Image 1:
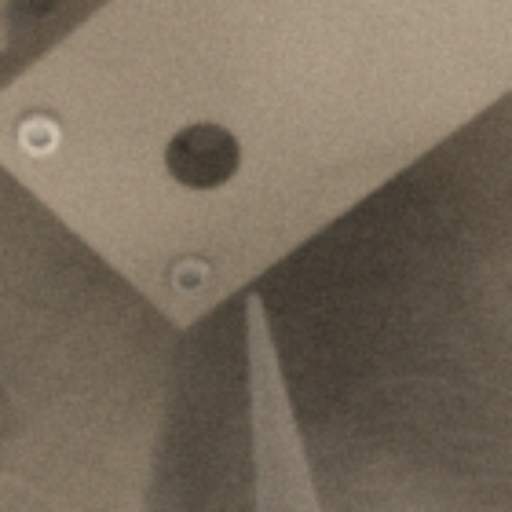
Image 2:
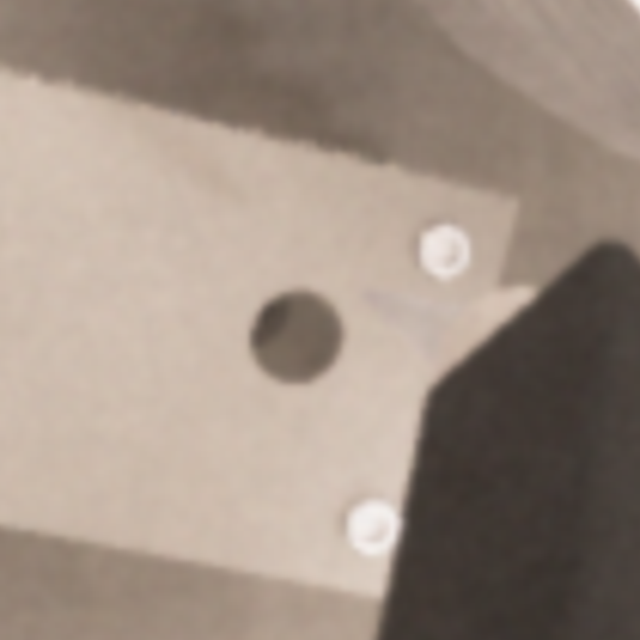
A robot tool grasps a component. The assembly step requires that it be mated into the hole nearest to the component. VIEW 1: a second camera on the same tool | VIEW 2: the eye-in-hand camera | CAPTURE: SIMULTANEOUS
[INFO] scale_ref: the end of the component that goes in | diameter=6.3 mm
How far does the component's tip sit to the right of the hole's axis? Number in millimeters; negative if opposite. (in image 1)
2.7
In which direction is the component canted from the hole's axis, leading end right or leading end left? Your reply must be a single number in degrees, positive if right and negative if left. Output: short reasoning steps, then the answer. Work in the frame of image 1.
Leading end at (252,298)
20 mm back along its center line: (274,430)
If it were straight, that would be at (274,430)
The difference has a component of 0.0 px right
At about 10.83 px/mm, that's 0.0 / 10.83 = 0.0 mm
Its back end leans asin(0.0 / 20) = 0° that way
=> 0
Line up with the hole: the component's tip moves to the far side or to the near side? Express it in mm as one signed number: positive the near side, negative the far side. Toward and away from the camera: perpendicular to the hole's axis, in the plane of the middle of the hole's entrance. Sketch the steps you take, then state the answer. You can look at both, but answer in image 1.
Image 1: leading end at (252,298), hole at (203,156)
Image 2: leading end at (369,296), hole at (297,337)
Let g be the gap along the axis, d the offset away from image 1's camera, and s the offset to the right in image 1
s ≈ 2.7 mm
In image 1 it looks 13.8 mm out along the axis: 0.55 g + 0.83 d - 0.01 s = 13.8
In image 2 it looks -5.4 mm across the axis (down is positive): -0.98 d - 0.22 s = -5.4
Solving: g = 17.7 mm, d = 4.9 mm
=> 4.9
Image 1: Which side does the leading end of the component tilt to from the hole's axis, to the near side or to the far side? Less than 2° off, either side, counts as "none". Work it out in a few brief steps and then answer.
If it were straight, the component would be seen about 37° from end-on
It's seen about 37° from end-on
Its back end leans 37 - 37 = 0°
=> none
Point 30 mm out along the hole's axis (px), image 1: (231,341)
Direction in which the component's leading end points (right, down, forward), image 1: [-0.11, -0.76, 0.64]
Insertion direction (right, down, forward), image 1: [-0.11, -0.76, 0.64]
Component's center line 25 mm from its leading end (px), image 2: (457,341)
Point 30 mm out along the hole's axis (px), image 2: (386,394)
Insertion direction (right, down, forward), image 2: [-0.36, 0.05, 0.93]
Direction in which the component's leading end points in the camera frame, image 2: [-0.36, 0.05, 0.93]
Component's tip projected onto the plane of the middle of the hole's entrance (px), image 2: (319,270)
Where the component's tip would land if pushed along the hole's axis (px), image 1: (235,193)
